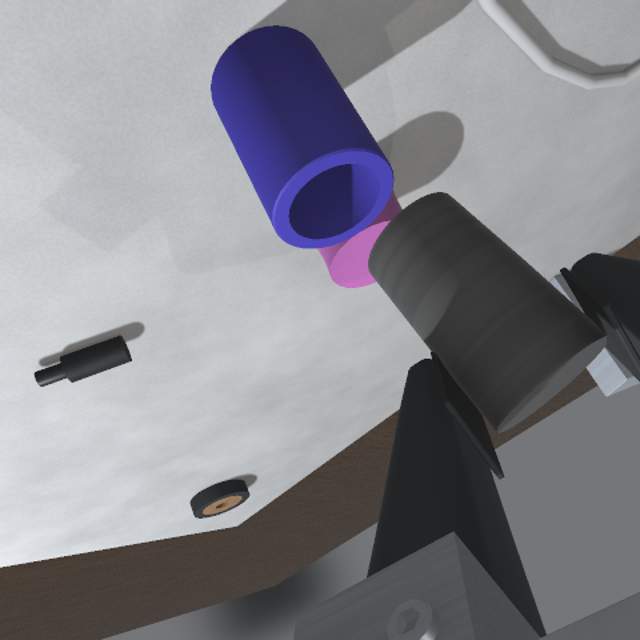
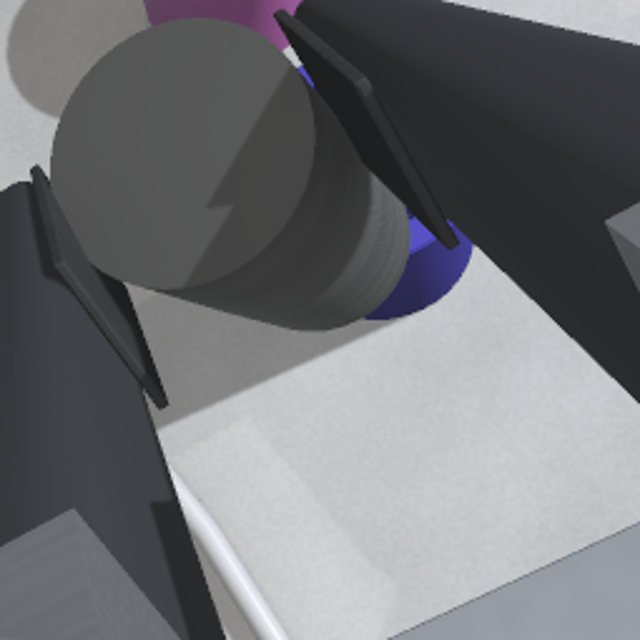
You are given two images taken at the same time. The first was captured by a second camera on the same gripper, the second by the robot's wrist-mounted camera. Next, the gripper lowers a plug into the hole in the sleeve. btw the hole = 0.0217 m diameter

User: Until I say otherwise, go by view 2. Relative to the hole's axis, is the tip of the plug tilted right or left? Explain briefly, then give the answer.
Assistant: Tip at (311, 240)
30 mm back along its center line: (198, 167)
If it were straight, that would be at (271, 153)
The difference has a component of 75.0 px left
At about 12.69 px/mm, that's 75.0 / 12.69 = 5.9 mm
Its back end leans asin(5.9 / 30) = 11° that way, so its tip points right
Answer: Right

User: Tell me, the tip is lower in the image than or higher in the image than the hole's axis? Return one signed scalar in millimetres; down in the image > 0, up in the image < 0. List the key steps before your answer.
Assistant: Tip at (311, 240), hole at (354, 154)
Gap along the axis ≈ 26.5 mm
Pushed straight in, it lands at (334, 288)
Its miss has a component of 131.5 px down in the image
Scale that way ≈ 7.69 px/mm
Offset = 131.5 / 7.69 = 17.1 mm
Answer: 17.1

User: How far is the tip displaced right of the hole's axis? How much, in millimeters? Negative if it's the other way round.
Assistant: -4.2
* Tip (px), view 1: (411, 237)
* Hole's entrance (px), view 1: (335, 203)
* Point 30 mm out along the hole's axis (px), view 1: (395, 311)
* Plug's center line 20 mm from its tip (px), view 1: (487, 317)
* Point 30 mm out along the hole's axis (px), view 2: (333, 68)
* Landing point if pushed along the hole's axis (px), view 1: (350, 136)
